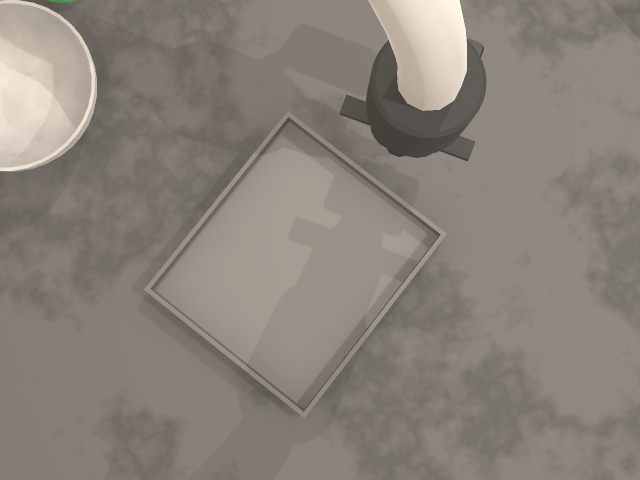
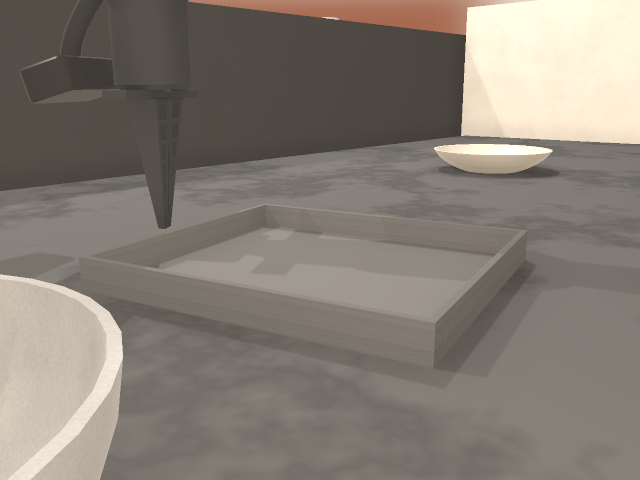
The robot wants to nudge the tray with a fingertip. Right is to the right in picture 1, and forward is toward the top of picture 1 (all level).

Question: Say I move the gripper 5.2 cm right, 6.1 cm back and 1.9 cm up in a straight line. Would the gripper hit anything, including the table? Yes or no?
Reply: No
